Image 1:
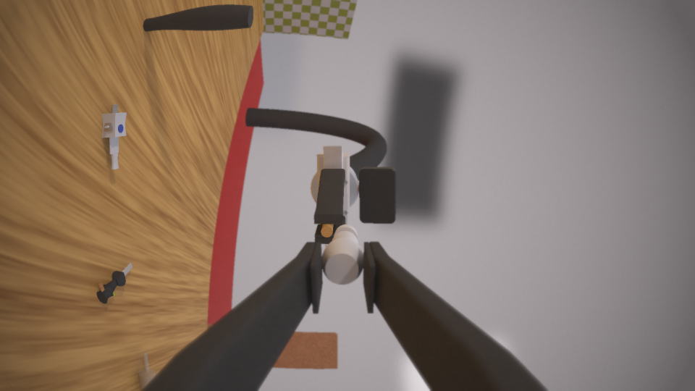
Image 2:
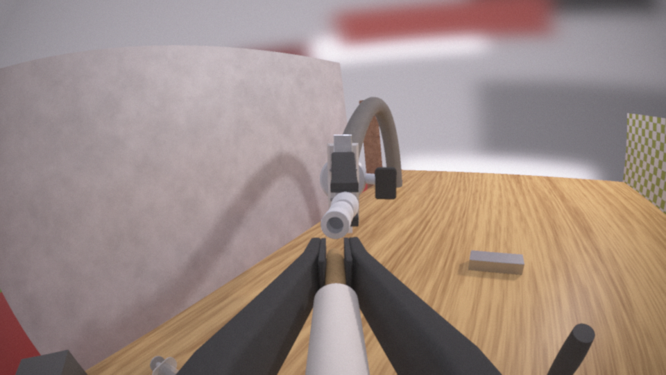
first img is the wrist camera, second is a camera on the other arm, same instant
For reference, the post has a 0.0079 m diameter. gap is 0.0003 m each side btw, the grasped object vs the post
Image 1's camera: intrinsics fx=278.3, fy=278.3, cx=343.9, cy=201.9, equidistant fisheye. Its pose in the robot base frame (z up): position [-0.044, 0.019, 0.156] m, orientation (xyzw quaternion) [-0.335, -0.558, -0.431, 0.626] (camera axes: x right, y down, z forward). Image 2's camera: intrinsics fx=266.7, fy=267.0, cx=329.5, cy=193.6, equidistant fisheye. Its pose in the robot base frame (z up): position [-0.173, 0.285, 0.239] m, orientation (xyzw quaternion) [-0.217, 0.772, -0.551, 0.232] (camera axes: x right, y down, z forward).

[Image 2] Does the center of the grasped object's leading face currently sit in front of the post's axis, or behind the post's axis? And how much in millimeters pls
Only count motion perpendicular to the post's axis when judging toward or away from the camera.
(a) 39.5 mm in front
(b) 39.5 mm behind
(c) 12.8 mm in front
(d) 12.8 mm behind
c
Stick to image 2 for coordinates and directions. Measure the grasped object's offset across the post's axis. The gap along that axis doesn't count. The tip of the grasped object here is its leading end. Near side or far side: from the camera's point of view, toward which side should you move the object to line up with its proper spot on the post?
Far side
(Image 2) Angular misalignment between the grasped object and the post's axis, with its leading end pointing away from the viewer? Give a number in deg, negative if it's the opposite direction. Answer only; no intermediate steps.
-2
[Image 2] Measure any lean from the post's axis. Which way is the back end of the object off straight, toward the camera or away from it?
Away from the camera, by 2°.
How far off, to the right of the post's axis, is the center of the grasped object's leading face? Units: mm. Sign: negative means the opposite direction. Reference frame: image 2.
+0.4
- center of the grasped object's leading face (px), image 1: [345, 235]
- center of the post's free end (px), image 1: [326, 231]
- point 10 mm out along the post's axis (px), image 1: [326, 236]
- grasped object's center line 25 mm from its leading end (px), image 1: [344, 244]
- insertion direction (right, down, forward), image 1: [-0.01, -0.21, 0.98]
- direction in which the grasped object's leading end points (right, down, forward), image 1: [0.03, -0.08, 1.00]
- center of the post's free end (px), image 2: [335, 255]
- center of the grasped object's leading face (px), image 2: [334, 225]
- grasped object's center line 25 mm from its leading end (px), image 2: [340, 215]
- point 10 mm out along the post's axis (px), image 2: [334, 248]
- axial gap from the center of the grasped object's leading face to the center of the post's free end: 8.3 mm
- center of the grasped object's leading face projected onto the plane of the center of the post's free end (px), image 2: [335, 230]
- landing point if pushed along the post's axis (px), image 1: [345, 231]
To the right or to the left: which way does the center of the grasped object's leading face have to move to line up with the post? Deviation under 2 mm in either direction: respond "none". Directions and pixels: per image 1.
left
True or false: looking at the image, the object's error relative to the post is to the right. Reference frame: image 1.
True
